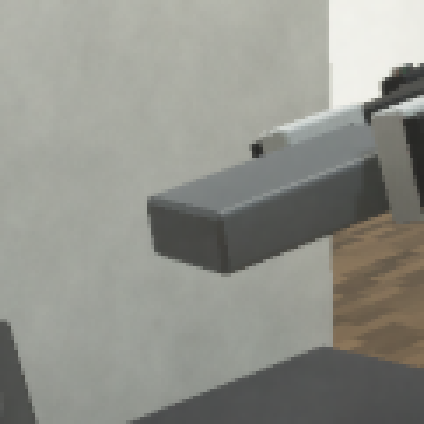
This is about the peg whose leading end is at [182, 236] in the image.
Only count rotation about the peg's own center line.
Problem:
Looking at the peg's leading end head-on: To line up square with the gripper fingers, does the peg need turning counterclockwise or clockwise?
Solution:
counterclockwise
